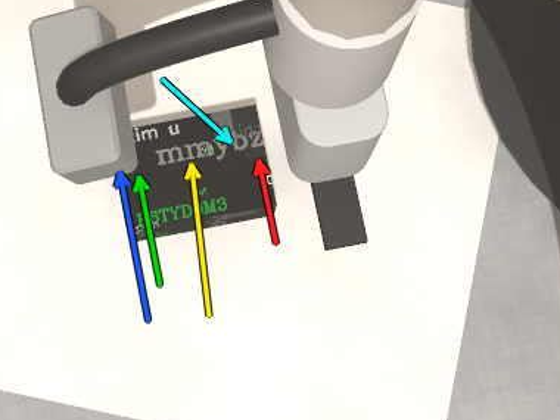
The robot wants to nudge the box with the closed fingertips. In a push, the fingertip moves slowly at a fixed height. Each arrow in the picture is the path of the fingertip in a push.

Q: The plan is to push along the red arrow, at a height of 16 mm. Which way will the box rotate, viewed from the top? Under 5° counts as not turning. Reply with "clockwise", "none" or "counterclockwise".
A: counterclockwise
